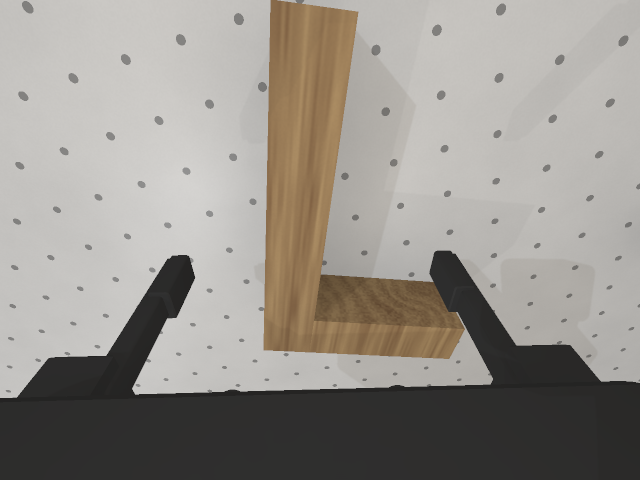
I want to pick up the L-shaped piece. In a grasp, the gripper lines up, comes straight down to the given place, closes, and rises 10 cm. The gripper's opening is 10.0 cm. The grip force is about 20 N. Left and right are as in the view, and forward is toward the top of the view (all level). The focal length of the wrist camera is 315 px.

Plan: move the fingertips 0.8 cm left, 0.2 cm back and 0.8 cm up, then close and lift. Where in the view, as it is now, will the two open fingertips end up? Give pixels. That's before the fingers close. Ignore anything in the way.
[166, 284] and [417, 279]

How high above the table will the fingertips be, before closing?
4.1 cm

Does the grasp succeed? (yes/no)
no

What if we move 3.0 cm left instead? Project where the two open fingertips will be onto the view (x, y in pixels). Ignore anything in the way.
[120, 268] and [361, 263]
